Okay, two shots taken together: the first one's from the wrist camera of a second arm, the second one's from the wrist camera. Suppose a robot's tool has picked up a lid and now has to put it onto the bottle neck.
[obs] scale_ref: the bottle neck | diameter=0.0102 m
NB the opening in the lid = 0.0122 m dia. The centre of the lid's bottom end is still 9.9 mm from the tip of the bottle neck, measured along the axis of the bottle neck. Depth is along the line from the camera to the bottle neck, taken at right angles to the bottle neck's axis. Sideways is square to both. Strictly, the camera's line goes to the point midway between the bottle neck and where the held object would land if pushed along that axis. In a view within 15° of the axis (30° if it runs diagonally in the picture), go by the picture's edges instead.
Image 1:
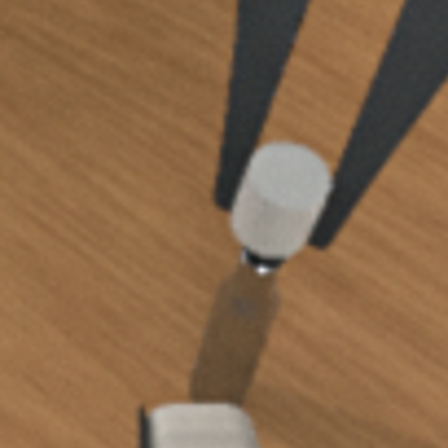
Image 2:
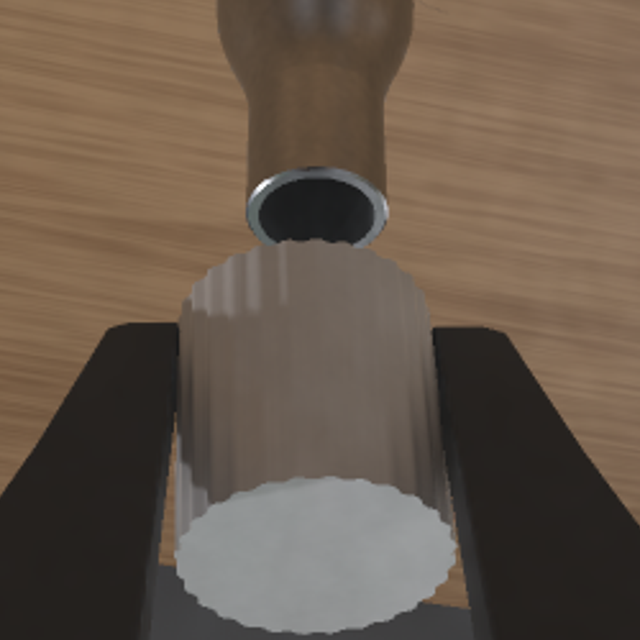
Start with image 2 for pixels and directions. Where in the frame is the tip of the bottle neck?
(316, 216)
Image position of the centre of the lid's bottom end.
(303, 323)
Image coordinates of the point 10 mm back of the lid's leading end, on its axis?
(310, 446)
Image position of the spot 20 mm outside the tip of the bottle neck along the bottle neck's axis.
(318, 456)
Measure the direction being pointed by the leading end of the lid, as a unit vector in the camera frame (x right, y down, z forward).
[-0.03, -0.67, 0.74]
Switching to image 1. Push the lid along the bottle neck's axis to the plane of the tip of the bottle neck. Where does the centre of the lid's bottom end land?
(261, 248)
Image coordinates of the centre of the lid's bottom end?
(269, 224)
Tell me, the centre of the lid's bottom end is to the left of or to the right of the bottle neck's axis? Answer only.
left
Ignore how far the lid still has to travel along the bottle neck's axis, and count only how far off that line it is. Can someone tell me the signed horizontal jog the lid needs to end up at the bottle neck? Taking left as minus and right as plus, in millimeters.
+0.9 mm
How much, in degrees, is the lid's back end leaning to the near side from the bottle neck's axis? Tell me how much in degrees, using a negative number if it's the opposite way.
-2
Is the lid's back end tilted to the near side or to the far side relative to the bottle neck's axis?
far side
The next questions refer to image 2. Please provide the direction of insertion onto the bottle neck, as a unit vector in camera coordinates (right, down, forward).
[0.01, -0.70, 0.71]
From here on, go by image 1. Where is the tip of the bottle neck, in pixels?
(264, 252)
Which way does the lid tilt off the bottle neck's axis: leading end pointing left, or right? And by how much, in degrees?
2° left
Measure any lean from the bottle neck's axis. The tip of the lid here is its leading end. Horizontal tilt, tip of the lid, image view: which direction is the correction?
Right
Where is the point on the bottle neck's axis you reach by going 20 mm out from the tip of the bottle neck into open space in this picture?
(281, 202)
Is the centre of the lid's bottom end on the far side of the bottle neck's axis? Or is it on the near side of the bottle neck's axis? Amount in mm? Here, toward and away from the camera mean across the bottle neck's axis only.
0.6 mm to the far side
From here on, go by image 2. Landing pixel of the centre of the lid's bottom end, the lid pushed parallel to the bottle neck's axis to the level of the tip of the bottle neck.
(303, 211)
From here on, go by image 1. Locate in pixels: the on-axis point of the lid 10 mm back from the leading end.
(280, 198)
